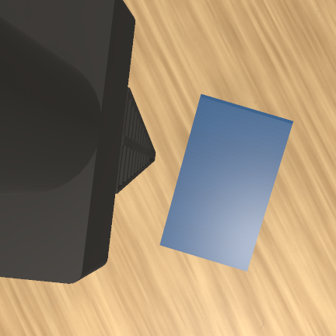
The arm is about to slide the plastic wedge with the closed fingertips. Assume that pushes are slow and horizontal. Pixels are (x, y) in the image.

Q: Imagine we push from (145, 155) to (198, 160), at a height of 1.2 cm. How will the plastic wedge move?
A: It slides along with almost no turn.
